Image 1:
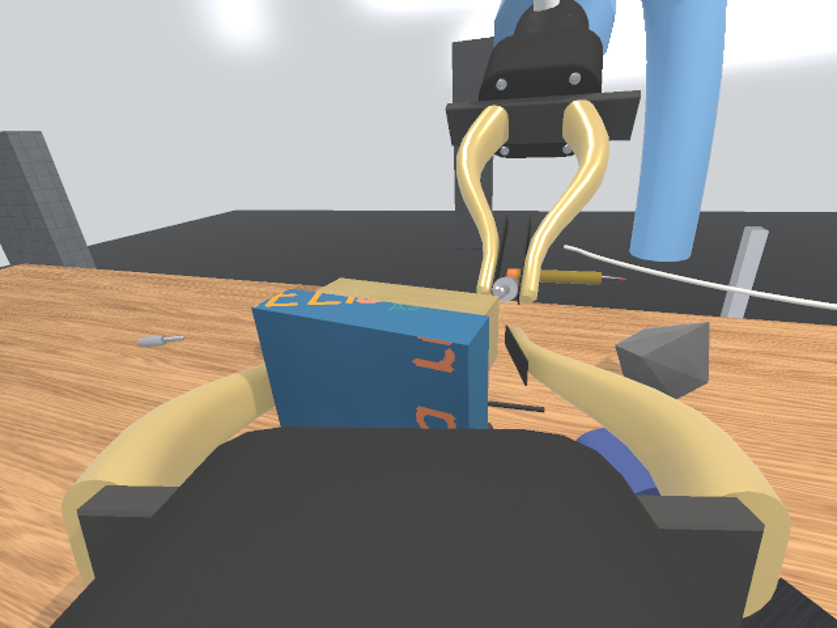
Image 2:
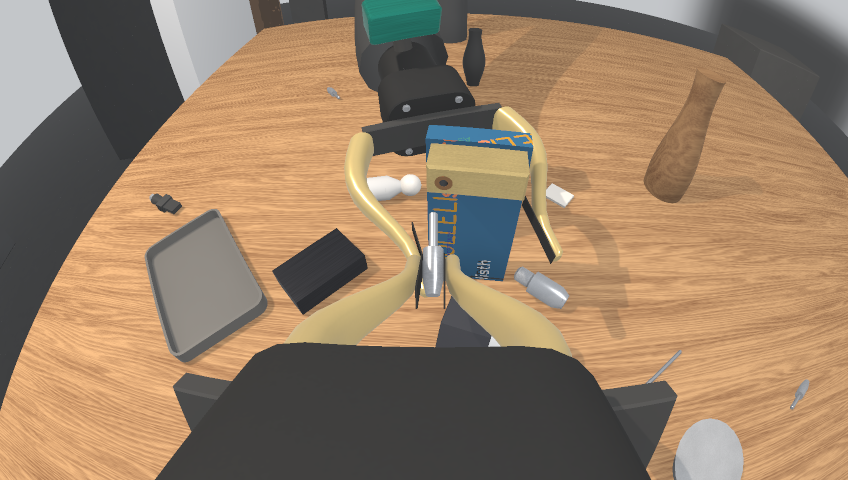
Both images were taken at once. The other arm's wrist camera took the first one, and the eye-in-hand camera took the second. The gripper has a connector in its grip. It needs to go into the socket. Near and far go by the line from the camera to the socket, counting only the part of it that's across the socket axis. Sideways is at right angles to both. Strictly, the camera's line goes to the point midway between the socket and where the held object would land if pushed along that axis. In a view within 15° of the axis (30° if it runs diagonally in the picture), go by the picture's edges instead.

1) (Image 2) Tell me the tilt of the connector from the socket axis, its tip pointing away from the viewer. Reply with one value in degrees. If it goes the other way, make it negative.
-16

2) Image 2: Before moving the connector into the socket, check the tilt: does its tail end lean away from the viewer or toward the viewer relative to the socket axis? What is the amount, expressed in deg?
16° away

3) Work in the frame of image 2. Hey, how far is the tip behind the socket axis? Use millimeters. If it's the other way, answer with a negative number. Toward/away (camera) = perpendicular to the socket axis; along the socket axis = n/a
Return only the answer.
0

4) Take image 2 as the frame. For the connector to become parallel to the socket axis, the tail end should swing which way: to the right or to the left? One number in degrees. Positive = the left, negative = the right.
8

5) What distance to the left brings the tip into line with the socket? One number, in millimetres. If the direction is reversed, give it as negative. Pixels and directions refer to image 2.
-2

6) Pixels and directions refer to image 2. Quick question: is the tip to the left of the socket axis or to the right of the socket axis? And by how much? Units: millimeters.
2 mm left

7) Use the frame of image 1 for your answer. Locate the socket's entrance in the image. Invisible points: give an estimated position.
(470, 317)

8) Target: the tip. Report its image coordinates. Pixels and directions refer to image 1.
(498, 292)

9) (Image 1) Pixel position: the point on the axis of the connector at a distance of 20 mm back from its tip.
(505, 289)

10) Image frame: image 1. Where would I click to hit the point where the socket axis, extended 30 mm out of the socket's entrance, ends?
(498, 283)

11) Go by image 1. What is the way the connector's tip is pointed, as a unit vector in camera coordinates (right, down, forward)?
[-0.33, 0.11, -0.94]

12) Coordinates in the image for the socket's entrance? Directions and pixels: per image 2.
(443, 183)

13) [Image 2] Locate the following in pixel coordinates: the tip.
(433, 213)

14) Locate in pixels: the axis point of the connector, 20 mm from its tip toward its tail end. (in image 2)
(433, 253)

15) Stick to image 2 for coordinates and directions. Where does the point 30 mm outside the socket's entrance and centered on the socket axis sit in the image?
(436, 227)

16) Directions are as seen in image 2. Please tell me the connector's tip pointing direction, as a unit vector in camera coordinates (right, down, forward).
[0.02, -0.92, 0.40]

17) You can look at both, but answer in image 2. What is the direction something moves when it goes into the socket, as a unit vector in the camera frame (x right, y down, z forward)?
[0.14, -0.75, 0.64]

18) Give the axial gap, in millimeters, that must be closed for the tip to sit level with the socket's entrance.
22 mm

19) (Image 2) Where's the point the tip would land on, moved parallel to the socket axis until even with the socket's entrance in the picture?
(438, 182)

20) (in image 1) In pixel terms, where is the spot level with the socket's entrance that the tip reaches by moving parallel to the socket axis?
(477, 319)

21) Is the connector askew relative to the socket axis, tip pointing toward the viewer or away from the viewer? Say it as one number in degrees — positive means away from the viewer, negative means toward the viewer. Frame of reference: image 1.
-18

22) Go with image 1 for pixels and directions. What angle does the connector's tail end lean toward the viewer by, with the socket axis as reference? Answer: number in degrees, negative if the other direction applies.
-18
